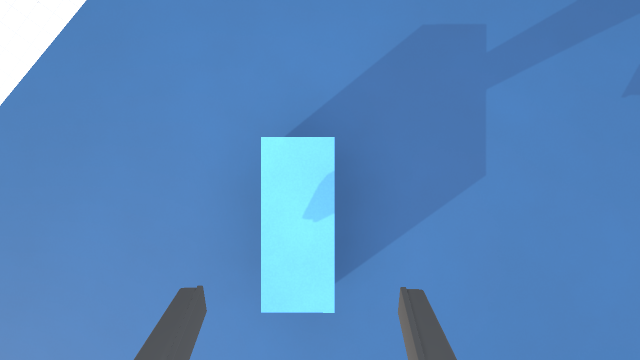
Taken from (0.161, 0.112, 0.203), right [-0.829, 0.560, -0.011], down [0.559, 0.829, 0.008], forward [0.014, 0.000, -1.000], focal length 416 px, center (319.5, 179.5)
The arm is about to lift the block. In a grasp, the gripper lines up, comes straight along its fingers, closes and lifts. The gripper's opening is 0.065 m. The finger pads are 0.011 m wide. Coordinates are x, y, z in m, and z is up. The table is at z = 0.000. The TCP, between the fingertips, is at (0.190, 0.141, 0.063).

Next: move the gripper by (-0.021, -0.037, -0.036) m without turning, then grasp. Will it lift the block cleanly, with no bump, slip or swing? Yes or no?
Yes
